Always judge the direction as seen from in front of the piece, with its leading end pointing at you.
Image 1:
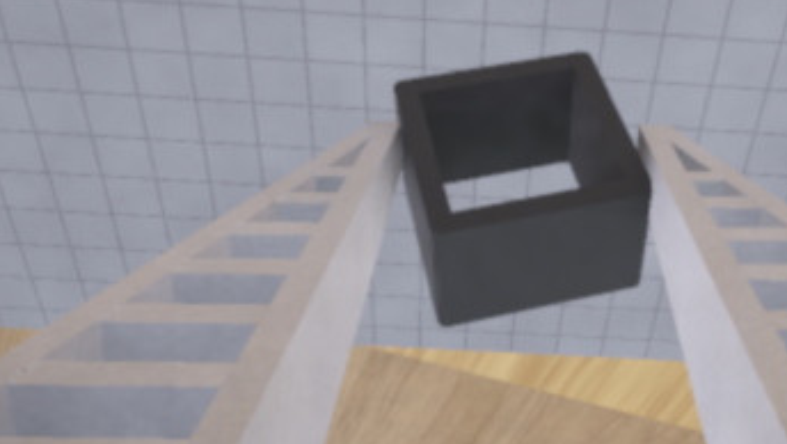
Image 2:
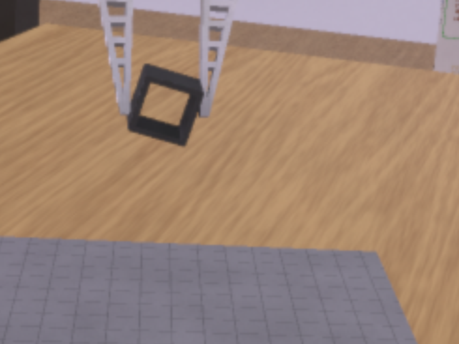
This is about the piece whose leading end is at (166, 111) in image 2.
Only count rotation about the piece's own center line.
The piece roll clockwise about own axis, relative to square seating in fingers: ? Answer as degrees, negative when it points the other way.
15
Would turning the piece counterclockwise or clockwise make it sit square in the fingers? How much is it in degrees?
15° counterclockwise
